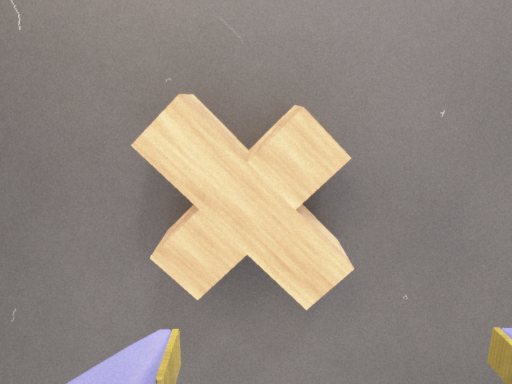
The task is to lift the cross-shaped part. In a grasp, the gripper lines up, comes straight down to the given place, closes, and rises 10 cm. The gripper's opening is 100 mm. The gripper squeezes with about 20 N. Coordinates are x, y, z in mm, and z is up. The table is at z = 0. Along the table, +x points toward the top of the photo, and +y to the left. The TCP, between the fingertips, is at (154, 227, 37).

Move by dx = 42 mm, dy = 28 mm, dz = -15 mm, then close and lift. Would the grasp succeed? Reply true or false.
true
